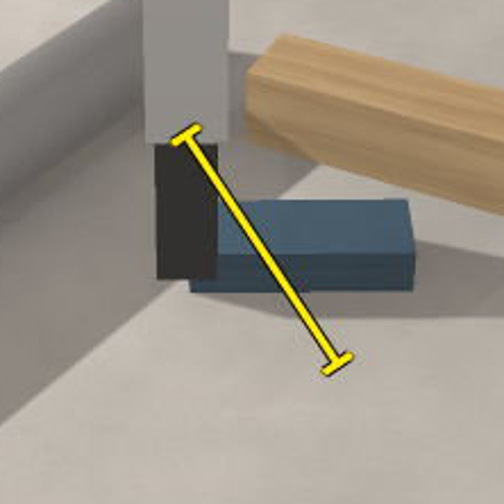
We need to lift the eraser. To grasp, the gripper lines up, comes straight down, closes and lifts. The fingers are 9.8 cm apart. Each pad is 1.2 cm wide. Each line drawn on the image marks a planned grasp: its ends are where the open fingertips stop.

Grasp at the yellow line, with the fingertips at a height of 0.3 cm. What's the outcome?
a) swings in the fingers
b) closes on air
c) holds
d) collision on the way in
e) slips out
c
